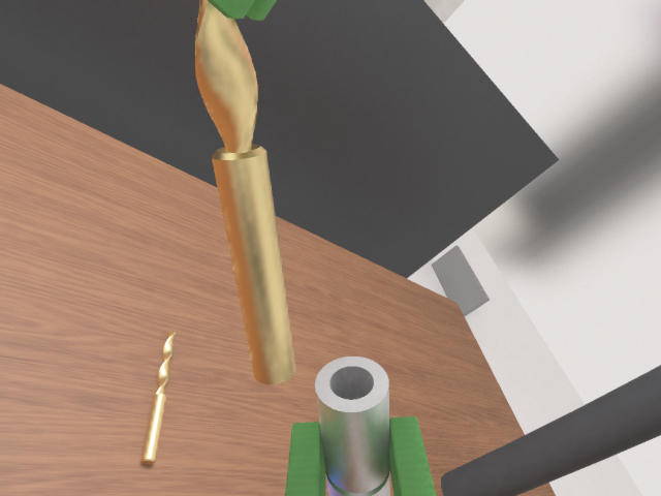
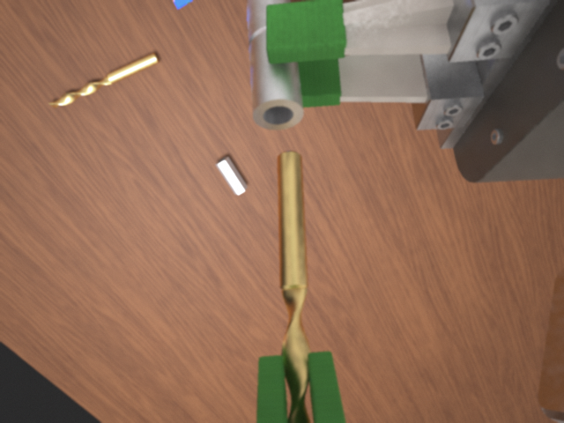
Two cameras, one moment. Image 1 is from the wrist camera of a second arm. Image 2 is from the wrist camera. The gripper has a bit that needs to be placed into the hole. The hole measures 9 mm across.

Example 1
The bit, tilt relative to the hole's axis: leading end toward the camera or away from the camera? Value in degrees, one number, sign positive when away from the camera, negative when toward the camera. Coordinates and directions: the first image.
-3

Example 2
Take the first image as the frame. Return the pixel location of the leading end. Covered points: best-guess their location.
(275, 372)

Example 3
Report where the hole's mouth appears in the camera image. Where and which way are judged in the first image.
(351, 382)

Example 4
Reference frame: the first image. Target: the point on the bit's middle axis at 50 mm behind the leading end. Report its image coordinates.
(231, 103)

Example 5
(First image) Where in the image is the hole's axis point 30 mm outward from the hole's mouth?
(342, 253)

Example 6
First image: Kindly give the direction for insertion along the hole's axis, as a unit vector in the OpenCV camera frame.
[0.07, 0.88, 0.47]

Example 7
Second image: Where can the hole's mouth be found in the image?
(278, 115)

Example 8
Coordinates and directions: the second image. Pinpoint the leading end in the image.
(289, 155)

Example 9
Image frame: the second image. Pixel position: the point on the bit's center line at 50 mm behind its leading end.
(294, 313)

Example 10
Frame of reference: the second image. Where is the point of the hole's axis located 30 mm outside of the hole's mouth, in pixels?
(286, 210)

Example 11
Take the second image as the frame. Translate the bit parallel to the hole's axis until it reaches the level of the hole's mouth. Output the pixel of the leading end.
(288, 141)

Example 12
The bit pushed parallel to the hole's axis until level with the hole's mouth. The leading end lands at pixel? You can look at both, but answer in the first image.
(279, 393)

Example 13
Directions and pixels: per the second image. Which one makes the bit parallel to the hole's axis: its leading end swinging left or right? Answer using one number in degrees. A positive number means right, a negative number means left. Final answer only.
-3

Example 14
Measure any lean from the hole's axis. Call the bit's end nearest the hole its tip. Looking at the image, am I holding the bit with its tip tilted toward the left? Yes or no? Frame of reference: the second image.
No
